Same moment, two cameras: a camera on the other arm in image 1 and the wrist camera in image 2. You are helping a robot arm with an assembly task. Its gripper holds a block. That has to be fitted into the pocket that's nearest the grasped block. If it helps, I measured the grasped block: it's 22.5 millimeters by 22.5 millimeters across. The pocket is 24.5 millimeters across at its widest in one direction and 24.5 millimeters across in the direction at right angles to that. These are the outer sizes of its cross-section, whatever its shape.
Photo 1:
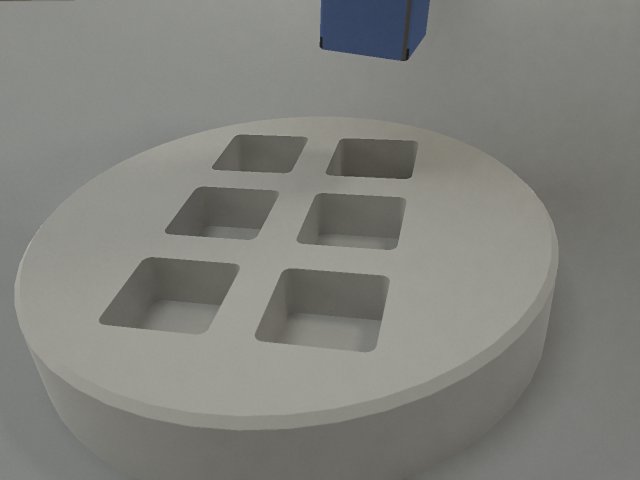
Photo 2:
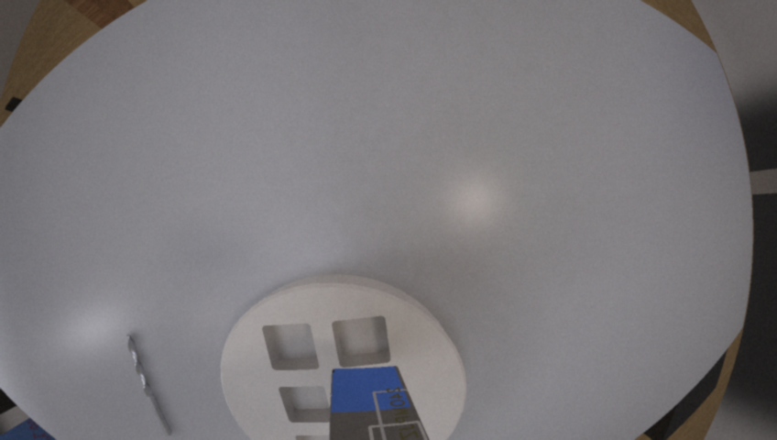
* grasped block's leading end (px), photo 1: (374, 41)
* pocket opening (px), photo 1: (373, 157)
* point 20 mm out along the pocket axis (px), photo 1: (372, 92)
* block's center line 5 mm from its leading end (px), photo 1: (375, 22)
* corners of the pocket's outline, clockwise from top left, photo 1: (340, 138), (419, 140), (411, 179), (324, 175)
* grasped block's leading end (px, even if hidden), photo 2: (365, 393)
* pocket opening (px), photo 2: (361, 342)
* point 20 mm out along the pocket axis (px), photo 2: (360, 363)
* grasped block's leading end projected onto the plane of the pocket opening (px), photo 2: (366, 351)
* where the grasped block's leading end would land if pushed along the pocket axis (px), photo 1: (376, 165)
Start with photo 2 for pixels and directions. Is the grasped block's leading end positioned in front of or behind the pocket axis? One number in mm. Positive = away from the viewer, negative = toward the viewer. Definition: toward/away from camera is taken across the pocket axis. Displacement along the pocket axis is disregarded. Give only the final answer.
4.5
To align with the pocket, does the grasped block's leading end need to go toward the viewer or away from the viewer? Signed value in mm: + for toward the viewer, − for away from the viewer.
4.5
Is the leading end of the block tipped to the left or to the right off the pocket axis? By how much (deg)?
5 degrees left
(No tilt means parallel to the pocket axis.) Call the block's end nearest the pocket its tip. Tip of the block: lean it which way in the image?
Right
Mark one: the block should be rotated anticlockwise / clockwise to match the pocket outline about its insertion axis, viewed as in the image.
anticlockwise
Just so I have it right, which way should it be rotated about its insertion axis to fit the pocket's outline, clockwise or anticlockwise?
Anticlockwise
